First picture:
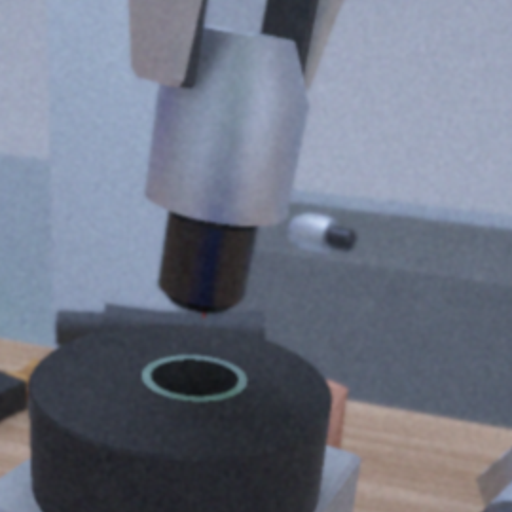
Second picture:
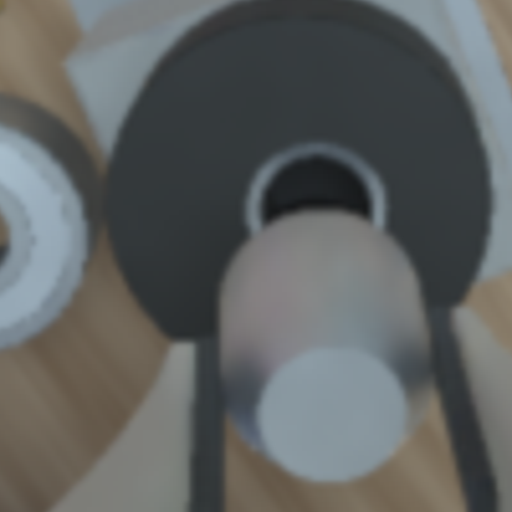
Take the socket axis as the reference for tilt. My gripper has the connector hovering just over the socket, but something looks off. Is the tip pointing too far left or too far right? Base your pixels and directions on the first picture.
Too far left.
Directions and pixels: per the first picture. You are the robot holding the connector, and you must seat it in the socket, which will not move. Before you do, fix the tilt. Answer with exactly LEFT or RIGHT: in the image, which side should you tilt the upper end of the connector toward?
LEFT
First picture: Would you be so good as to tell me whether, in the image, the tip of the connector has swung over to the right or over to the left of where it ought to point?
It has swung 6° over to the left.
